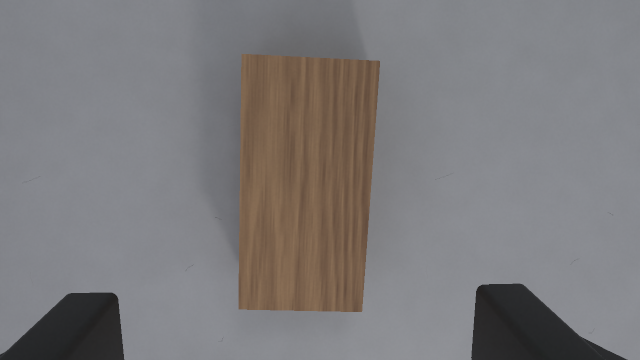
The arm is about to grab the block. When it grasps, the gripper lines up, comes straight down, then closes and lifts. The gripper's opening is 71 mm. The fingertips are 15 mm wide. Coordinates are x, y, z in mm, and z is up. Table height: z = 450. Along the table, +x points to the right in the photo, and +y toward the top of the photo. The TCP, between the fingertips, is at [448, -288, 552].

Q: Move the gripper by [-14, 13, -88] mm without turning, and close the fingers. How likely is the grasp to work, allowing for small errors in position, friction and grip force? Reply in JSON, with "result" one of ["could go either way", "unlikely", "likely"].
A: {"result": "unlikely"}

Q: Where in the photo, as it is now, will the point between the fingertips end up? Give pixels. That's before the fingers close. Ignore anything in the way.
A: [262, 177]

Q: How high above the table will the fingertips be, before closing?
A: 14 mm

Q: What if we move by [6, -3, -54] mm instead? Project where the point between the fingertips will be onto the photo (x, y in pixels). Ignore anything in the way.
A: [318, 247]

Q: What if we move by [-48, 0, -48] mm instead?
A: [136, 249]

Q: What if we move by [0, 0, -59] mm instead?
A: [299, 234]

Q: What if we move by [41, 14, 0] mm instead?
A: [504, 258]

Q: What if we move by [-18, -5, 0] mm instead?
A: [214, 354]

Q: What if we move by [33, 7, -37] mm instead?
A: [416, 235]

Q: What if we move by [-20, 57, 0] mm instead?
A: [182, 37]
